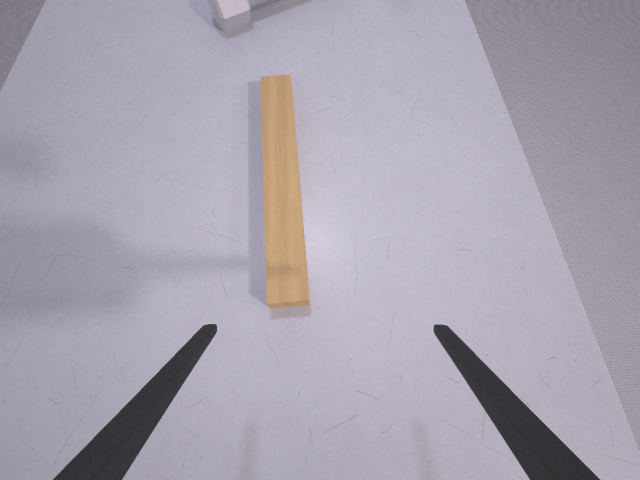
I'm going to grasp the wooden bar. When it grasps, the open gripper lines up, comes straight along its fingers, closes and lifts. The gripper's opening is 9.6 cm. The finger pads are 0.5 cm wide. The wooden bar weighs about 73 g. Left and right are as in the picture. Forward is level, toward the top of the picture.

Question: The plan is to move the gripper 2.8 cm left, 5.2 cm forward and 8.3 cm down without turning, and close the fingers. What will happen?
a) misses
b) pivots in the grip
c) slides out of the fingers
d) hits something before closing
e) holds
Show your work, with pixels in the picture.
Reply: Open fingertips: (224, 271) and (349, 271)
Their height above the table: 0.9 cm
Way in: clear.
The fingers overlap it by 1.2 cm from their tips.
Width at the pads: 3.0 cm
Once gripped, the pads press on it about 5° from head-on.
Weight: about 73 g
Center of mass: (281, 175)
The pads can hold that.
Answer: e
